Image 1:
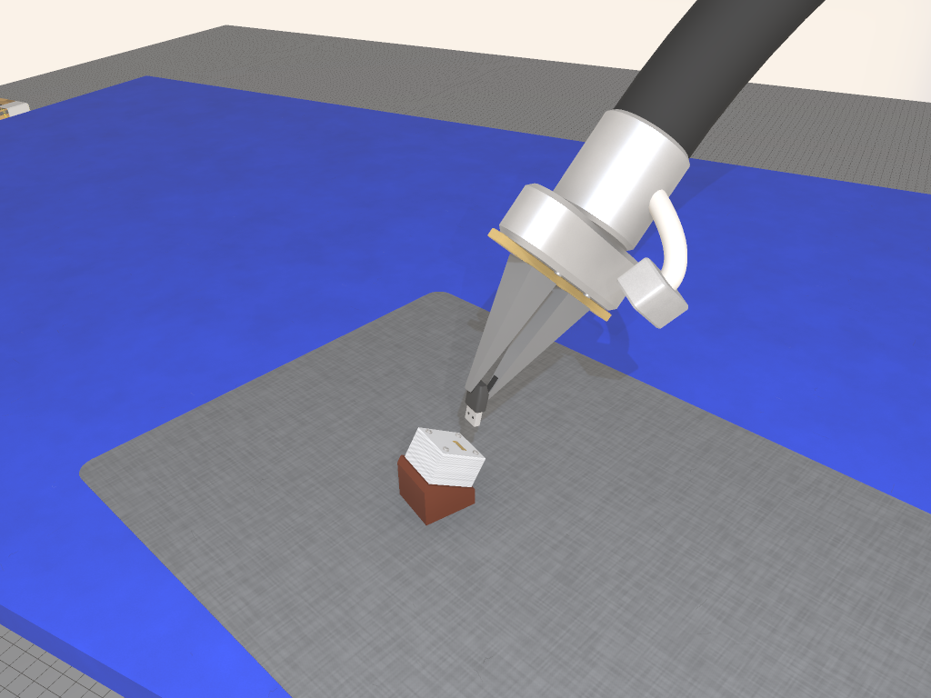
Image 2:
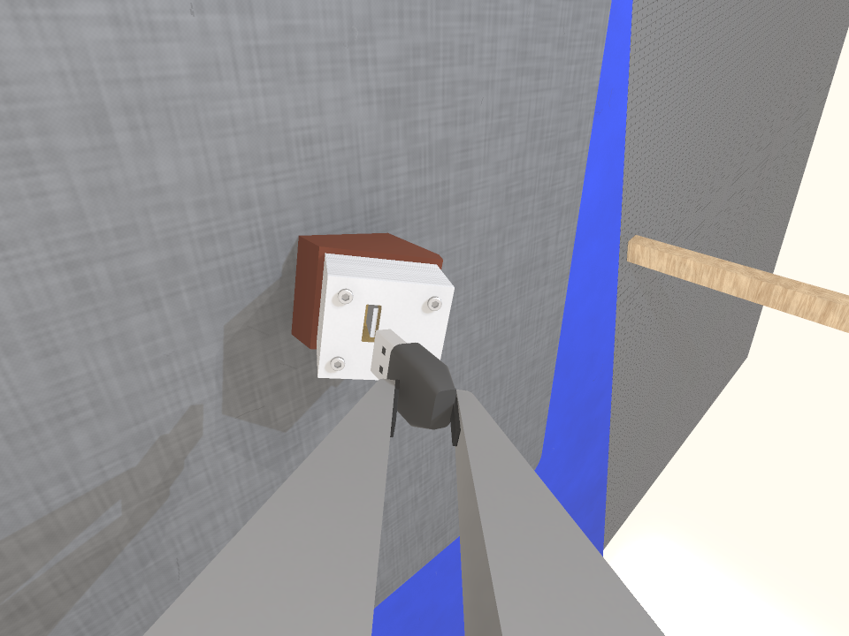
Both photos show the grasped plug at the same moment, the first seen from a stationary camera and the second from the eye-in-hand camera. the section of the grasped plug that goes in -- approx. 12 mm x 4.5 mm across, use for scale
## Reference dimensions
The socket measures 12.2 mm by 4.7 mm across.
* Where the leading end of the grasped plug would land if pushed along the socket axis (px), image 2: (371, 320)
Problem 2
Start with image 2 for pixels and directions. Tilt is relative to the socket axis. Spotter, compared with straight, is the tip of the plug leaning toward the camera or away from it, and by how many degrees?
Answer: Toward the camera, 6.1°
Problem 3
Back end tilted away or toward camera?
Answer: away
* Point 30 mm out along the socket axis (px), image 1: (477, 407)
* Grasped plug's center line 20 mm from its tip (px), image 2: (418, 386)
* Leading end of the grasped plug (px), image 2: (380, 350)
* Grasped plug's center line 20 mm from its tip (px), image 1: (477, 396)
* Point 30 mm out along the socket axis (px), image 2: (385, 372)
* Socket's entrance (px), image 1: (459, 445)
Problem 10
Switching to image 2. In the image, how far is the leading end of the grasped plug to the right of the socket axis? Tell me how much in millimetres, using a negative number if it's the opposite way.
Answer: 0.3
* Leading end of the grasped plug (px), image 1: (472, 421)
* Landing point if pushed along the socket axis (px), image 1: (460, 446)
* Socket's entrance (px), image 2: (371, 323)
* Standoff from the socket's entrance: 19.4 mm
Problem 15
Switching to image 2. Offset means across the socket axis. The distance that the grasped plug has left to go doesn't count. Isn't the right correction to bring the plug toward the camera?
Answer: No
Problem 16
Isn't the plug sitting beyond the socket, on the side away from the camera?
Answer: No
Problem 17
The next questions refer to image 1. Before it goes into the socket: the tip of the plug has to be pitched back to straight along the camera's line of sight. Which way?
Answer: Toward the lens
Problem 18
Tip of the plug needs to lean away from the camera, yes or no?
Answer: No
